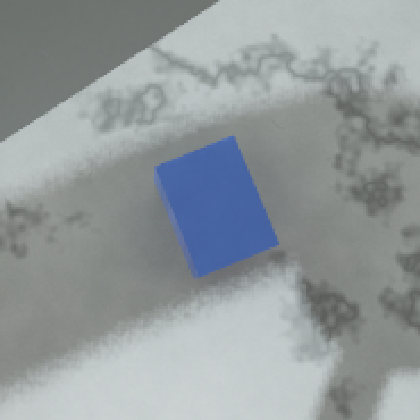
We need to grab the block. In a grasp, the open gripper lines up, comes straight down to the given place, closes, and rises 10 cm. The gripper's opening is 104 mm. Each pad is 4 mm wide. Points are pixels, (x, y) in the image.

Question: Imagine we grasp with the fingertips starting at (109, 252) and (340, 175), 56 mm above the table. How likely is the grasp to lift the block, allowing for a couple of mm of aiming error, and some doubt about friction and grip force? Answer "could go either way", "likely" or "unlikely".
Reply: could go either way
